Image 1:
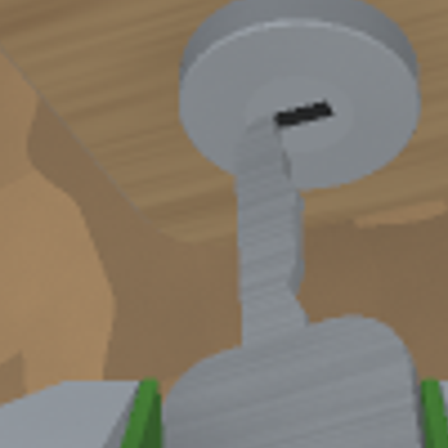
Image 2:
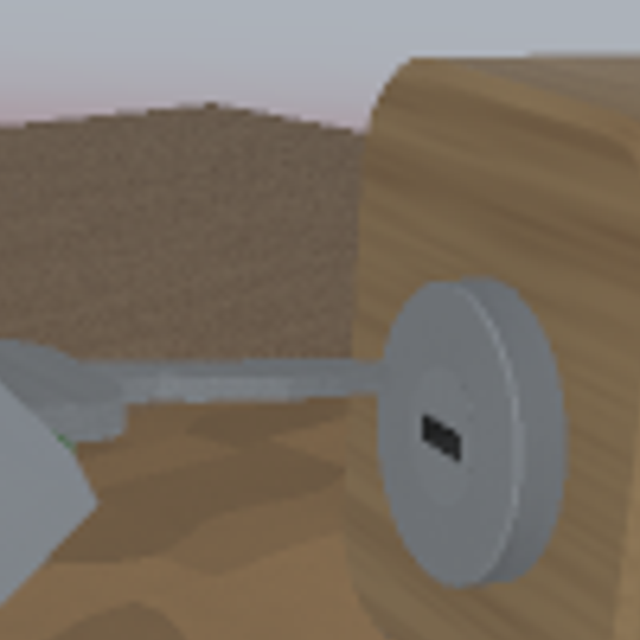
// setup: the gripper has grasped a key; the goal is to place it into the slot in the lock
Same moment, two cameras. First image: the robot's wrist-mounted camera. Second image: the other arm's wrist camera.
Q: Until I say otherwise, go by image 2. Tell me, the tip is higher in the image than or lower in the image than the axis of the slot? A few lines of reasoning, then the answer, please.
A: Tip at (387, 377), slot at (441, 437)
Gap along the axis ≈ 5.6 mm
Pushed straight in, it lands at (437, 373)
Its miss has a component of 63.8 px toward the top of the picture
Scale that way ≈ 10.28 px/mm
Offset = 63.8 / 10.28 = 6.2 mm
So: higher

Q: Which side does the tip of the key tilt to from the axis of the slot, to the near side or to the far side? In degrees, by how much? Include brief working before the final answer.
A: Tip at (387, 377)
30 mm back along its center line: (108, 384)
If it were straight, that would be at (95, 400)
The difference has a component of 12.2 px to the near side
At about 3.48 px/mm, that's 12.2 / 3.48 = 3.5 mm
Its tail end leans asin(3.5 / 30) = 7° that way, so its tip points to the far side
So: far side, 7 degrees

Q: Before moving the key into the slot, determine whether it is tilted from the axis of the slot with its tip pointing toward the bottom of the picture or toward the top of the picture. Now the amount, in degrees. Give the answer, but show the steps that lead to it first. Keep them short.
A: Tip at (387, 377)
30 mm back along its center line: (108, 384)
If it were straight, that would be at (95, 400)
The difference has a component of 14.2 px toward the top of the picture
At about 11.25 px/mm, that's 14.2 / 11.25 = 1.3 mm
Its tail end leans asin(1.3 / 30) = 2° that way, so its tip points toward the bottom of the picture
So: down, 2 degrees
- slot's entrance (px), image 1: (299, 115)
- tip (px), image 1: (266, 123)
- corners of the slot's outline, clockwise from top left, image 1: (264, 116), (326, 100), (334, 115), (273, 130)
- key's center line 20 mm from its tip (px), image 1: (274, 254)
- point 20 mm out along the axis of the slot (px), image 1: (298, 250)
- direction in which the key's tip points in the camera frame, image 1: [-0.07, -0.86, 0.50]
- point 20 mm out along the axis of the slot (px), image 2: (257, 454)
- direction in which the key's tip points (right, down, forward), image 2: [0.85, -0.14, 0.50]
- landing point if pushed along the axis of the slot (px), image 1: (267, 87)
